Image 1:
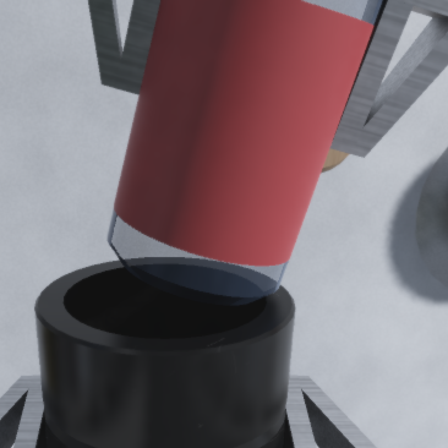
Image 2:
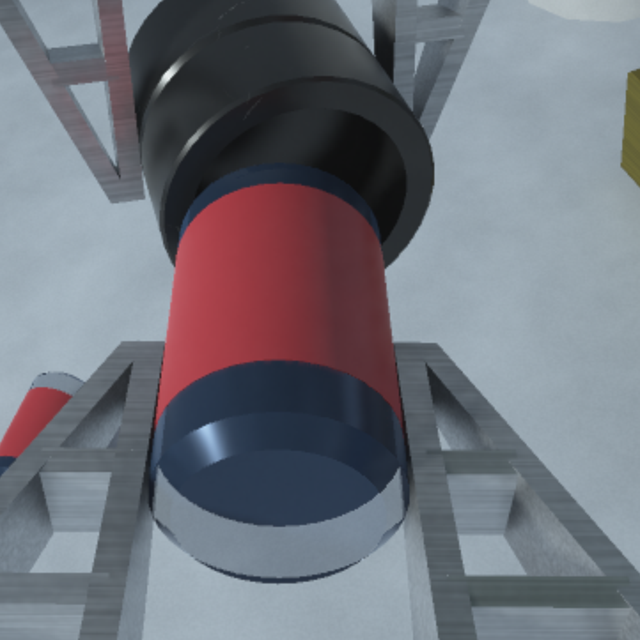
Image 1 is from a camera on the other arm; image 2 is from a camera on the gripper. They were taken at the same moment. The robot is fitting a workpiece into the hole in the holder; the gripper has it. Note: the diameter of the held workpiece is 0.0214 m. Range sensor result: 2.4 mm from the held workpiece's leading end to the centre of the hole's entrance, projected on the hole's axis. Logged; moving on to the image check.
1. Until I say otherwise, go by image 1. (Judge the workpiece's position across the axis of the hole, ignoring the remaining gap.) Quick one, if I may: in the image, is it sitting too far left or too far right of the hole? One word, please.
right
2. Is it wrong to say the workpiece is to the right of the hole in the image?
No
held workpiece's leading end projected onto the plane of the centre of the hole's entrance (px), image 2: (274, 224)
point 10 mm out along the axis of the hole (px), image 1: (164, 214)
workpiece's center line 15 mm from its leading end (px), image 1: (226, 149)
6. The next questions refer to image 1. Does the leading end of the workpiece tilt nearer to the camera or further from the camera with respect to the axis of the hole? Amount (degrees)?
0 deg
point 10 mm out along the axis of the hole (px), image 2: (327, 262)
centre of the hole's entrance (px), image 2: (301, 207)
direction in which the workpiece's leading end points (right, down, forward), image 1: [-0.25, 0.85, 0.46]
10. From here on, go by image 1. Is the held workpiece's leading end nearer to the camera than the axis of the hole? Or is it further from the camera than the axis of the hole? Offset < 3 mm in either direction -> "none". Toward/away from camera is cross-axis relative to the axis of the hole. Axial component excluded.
none
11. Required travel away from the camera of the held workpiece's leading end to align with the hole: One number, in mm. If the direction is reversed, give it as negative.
-1.8
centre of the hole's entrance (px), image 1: (164, 296)
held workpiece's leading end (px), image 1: (189, 272)
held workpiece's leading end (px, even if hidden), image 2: (279, 237)
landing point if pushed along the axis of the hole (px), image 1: (189, 291)
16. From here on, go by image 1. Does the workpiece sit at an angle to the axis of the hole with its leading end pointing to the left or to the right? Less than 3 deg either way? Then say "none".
left
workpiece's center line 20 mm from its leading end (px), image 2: (279, 364)
